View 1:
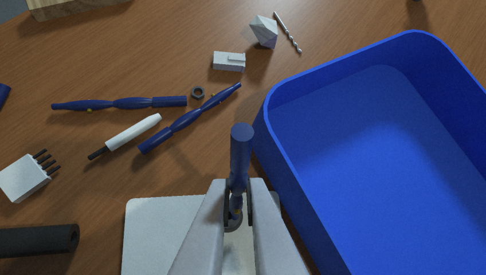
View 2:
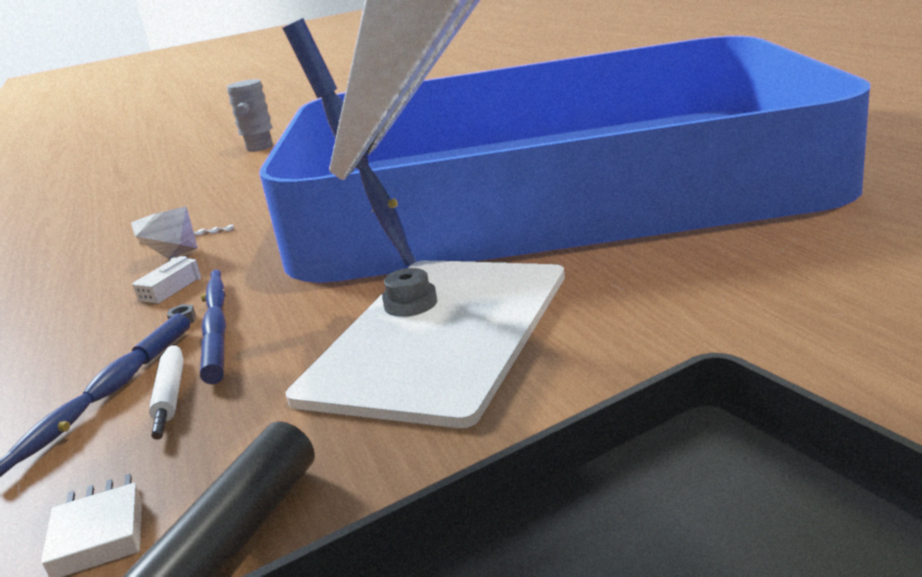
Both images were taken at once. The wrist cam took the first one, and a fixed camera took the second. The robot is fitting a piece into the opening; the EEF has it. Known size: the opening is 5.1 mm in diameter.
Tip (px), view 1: (235, 216)
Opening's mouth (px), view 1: (228, 215)
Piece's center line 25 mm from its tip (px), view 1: (236, 202)
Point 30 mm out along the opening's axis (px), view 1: (235, 212)
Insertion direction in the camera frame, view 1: [-0.16, 0.34, 0.93]
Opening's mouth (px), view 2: (405, 276)
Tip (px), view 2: (410, 263)
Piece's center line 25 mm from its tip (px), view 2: (381, 203)
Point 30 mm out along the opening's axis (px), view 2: (391, 199)
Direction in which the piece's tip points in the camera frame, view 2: [0.39, 0.84, 0.38]
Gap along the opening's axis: 4.0 mm
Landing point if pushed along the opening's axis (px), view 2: (412, 273)
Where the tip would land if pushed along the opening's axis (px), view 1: (234, 217)
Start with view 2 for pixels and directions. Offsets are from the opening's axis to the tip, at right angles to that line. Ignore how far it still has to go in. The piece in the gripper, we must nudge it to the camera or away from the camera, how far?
To the camera, 2.3 mm.
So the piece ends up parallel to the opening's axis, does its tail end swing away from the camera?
No
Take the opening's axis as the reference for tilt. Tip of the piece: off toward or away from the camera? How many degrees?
Toward, 3°
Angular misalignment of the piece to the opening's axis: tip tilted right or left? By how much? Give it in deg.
15° right
